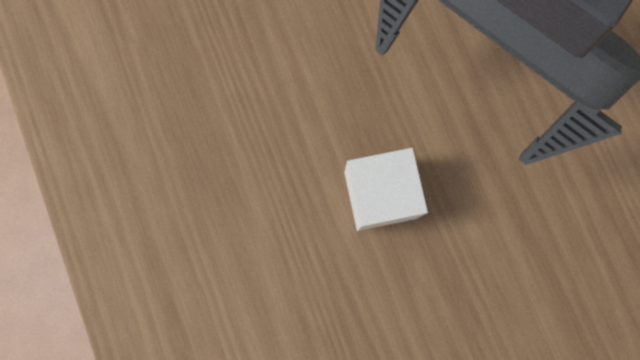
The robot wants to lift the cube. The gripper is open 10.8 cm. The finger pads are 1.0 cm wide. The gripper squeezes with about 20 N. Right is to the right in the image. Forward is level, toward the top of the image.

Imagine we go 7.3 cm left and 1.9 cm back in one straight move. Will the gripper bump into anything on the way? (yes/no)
no
